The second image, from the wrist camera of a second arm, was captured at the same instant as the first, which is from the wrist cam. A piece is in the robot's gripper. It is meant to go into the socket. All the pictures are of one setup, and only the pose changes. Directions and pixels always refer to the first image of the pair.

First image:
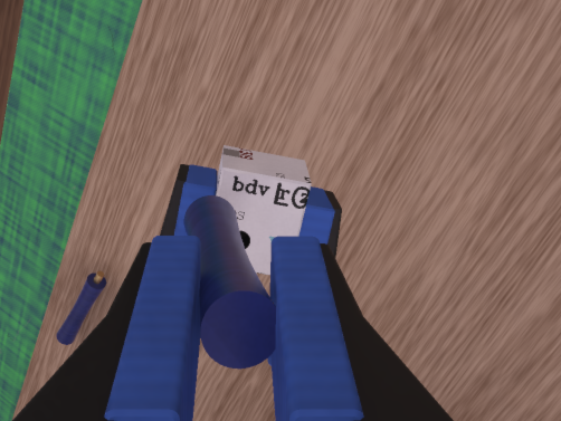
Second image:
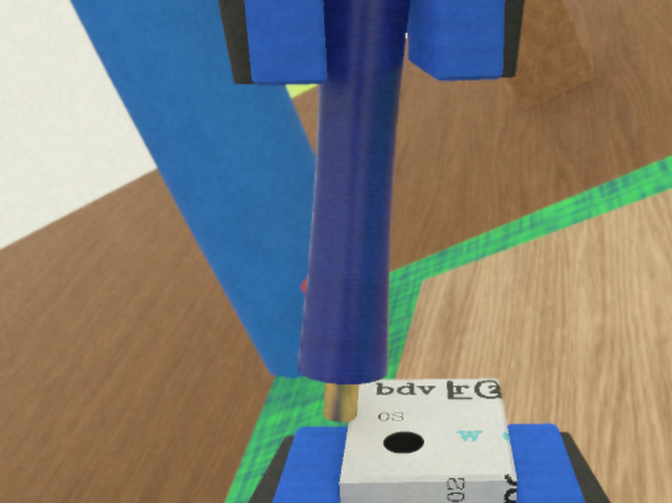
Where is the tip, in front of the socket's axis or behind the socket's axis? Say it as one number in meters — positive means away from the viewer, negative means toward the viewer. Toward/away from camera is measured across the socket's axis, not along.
-0.0069
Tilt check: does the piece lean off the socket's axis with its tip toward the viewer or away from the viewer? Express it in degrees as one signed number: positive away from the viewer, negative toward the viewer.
8
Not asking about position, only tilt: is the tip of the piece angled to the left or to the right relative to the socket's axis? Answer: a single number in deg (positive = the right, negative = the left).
-7

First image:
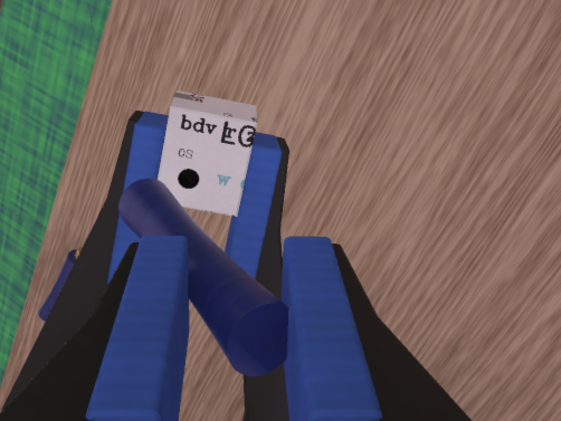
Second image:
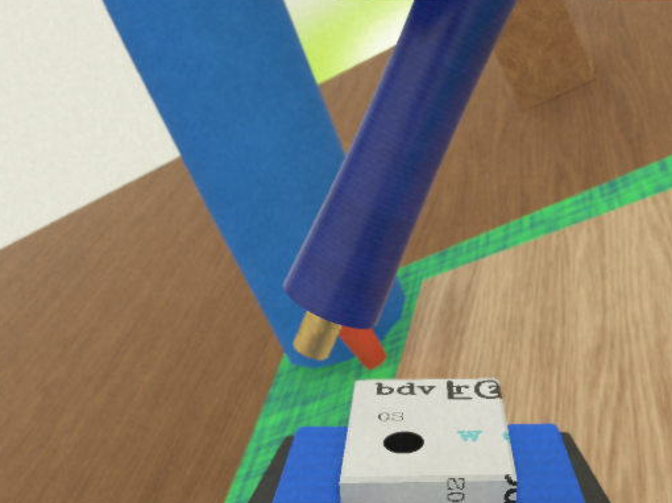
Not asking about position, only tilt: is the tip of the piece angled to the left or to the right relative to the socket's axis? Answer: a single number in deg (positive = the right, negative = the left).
-24

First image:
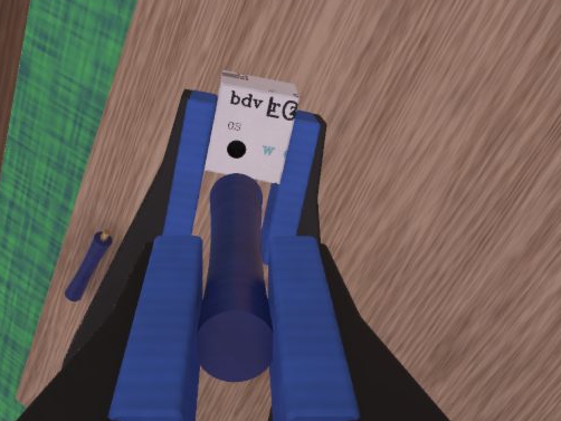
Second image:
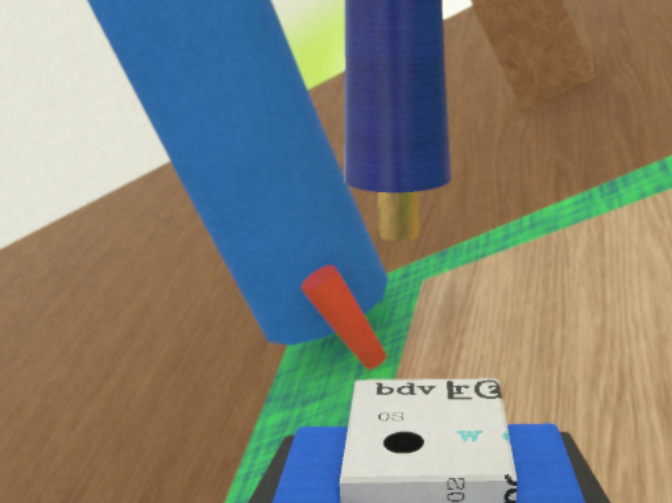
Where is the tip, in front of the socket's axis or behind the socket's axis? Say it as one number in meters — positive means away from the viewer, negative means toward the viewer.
0.0000
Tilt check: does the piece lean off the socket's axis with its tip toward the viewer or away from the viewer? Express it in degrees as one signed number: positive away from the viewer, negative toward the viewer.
0
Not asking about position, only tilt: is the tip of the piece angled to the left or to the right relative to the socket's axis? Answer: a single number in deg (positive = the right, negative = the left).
0
